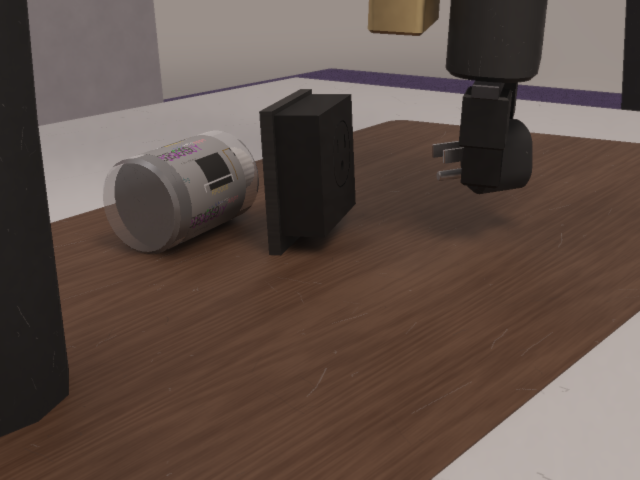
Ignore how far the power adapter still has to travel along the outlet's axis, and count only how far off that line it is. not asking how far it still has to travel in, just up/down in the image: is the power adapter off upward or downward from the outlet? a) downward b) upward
a
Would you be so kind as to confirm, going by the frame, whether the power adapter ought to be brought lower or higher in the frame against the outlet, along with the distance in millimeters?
Higher, 4 mm
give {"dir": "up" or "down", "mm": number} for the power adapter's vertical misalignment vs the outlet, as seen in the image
{"dir": "down", "mm": 4}
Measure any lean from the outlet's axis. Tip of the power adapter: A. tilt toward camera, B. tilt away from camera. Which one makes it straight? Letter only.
B
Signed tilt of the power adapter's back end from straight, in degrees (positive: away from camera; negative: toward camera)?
+34°
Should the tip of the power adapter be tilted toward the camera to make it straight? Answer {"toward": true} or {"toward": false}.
{"toward": false}
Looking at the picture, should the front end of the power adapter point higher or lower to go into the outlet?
higher
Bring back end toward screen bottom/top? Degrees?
Toward screen bottom, 8°
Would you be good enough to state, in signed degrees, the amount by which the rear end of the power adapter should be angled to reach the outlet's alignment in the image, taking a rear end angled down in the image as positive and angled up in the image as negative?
+8°
